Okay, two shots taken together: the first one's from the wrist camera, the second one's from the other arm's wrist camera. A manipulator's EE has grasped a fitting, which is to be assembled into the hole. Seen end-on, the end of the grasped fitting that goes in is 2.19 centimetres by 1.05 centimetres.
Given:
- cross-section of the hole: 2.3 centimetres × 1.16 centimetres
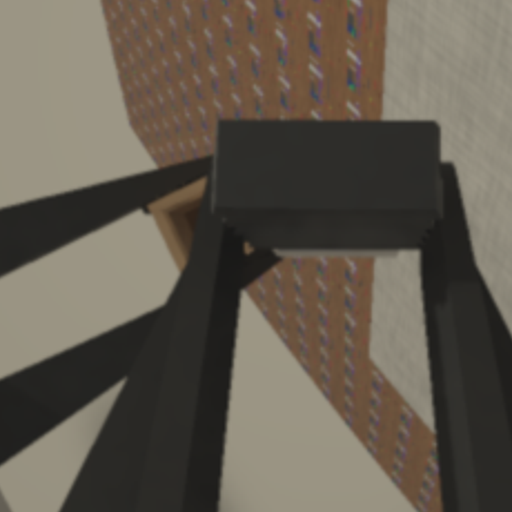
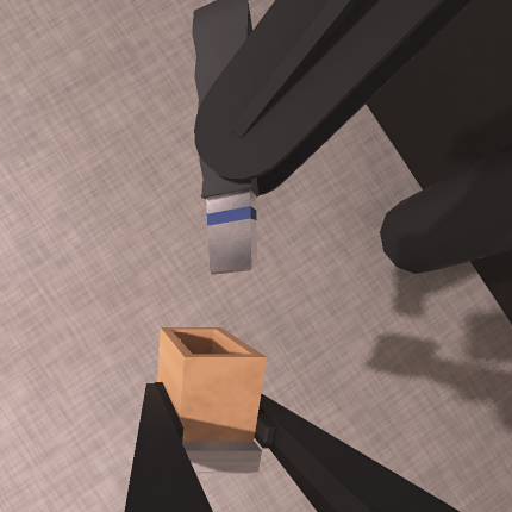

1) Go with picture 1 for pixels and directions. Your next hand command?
Swing the fitting's back end 8 degrees down in the image, pivoting on its leading end. Turn it 27 degrees counterclockwise, as seen from its back end. Move the fitting 23.1 mm left and 2.9 mm up in the image. Then push it straight in.
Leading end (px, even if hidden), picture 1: [338, 230]
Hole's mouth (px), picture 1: [227, 214]
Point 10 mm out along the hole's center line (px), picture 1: [220, 213]
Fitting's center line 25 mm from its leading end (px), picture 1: [333, 209]
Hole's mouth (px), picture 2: [205, 339]
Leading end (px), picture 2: [235, 269]
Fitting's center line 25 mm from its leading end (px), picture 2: [232, 176]
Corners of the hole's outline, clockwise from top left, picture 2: [173, 329], [213, 329], [246, 352], [195, 352]
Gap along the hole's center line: 16.5 mm
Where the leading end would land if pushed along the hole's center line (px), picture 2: [228, 323]
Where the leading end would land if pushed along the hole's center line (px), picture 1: [337, 229]
